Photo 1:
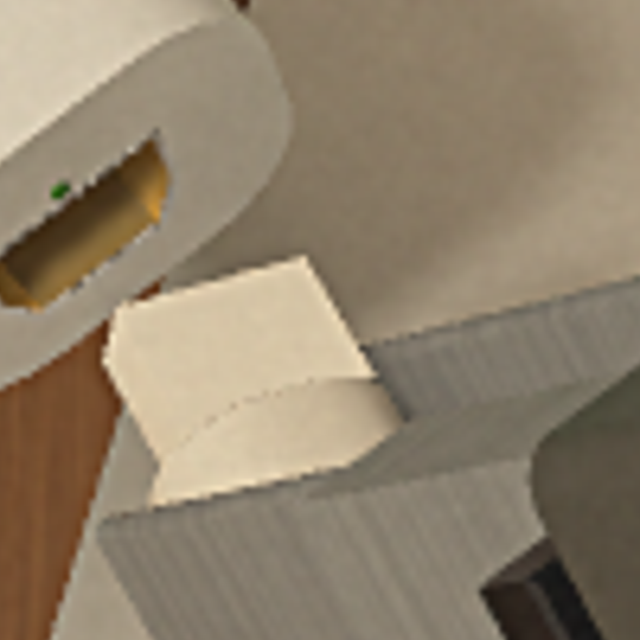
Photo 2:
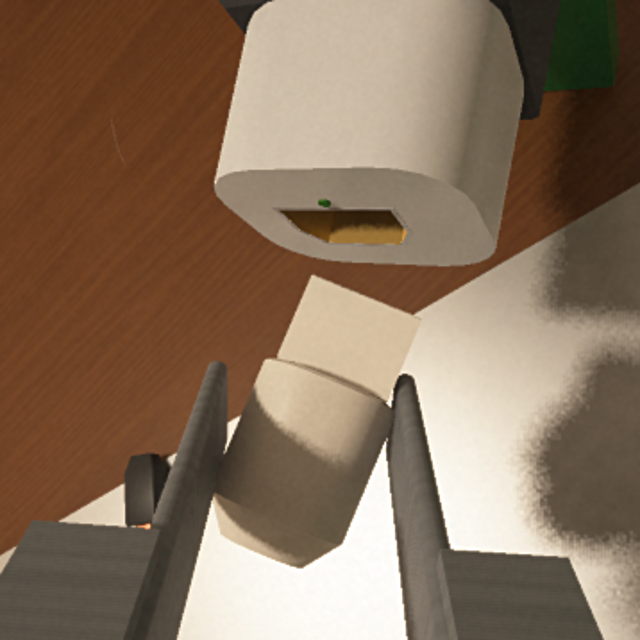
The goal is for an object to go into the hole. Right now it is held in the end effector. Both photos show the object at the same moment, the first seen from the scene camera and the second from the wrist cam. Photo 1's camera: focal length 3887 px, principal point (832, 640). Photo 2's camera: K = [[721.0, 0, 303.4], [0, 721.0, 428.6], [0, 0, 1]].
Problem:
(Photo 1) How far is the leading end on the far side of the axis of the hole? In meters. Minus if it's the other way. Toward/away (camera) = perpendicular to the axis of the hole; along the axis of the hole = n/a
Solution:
0.006

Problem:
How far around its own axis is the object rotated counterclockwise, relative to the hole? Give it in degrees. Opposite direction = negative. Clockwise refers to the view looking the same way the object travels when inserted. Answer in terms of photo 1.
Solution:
-25

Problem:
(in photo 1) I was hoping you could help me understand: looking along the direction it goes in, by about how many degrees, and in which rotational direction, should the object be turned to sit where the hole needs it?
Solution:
25° counterclockwise

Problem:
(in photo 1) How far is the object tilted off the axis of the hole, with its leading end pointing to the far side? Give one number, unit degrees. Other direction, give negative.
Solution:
6

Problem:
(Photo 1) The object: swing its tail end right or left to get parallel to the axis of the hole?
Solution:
Right
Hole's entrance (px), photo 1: (83, 234)
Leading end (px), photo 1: (198, 325)
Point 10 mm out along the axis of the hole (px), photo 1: (151, 311)
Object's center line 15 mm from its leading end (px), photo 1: (271, 452)
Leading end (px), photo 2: (364, 306)
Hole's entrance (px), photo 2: (348, 227)
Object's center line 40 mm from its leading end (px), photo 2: (270, 528)
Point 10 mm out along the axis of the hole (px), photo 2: (337, 286)
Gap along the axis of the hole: 0.011 m
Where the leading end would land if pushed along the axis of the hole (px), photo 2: (377, 240)
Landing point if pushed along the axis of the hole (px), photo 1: (122, 239)

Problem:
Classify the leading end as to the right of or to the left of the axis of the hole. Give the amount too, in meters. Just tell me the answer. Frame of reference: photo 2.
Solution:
Right, 0.005 m

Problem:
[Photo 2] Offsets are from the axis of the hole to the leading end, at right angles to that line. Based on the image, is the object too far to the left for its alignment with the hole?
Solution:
No
